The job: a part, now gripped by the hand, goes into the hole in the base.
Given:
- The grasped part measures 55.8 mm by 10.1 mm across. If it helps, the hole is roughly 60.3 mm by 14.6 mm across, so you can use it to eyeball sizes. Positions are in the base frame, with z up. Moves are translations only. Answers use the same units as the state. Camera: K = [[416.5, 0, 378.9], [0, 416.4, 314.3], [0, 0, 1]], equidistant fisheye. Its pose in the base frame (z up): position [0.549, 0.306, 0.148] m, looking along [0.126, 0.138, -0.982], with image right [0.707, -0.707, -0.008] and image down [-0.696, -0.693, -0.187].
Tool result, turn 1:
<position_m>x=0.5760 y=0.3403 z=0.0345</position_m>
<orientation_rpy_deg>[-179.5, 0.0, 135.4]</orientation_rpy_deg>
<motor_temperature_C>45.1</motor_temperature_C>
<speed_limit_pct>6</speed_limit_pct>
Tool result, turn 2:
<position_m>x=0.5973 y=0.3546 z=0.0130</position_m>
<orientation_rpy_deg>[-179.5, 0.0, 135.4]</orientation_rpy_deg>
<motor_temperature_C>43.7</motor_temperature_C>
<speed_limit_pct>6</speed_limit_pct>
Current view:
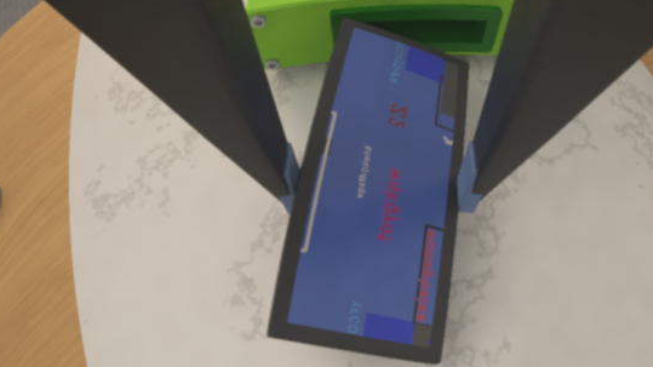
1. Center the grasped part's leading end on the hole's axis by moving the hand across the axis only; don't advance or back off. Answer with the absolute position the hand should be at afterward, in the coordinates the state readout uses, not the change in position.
x=0.6023 y=0.3504 z=0.0126

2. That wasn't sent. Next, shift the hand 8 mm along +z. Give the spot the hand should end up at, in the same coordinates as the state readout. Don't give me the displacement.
x=0.5973 y=0.3546 z=0.0210
